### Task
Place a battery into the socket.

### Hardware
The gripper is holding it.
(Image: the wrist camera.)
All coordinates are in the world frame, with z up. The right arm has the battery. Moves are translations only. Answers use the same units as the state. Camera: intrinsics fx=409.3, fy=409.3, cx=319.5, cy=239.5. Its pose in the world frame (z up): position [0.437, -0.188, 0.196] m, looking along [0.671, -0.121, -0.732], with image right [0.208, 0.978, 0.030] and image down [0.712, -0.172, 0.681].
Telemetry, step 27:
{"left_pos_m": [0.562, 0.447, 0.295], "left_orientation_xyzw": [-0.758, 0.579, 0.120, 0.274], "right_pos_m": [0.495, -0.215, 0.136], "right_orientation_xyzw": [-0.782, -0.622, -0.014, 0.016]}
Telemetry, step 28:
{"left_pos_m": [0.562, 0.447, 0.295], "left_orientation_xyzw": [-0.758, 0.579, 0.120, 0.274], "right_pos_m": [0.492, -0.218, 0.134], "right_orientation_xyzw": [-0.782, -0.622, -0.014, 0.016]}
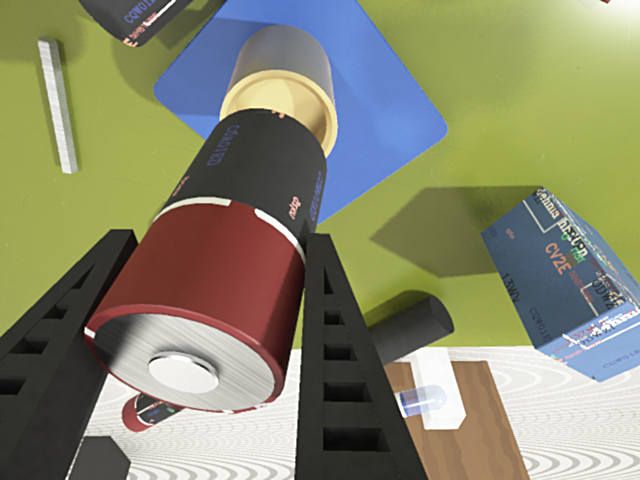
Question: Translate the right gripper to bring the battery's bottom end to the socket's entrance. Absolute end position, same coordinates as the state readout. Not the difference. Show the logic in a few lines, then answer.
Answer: Now at [0.492, -0.218, 0.134]
Move by [0.012, -0.002, -0.043]
x: 0.492 + 0.012 = 0.504
y: -0.218 - 0.002 = -0.220
z: 0.134 - 0.043 = 0.091
Answer: [0.504, -0.220, 0.091]
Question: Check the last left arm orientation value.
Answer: [-0.758, 0.579, 0.120, 0.274]
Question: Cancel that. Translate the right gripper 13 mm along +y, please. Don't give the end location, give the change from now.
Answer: [0.000, 0.013, 0.000]
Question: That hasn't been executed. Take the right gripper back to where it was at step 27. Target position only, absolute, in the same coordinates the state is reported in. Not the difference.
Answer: [0.495, -0.215, 0.136]
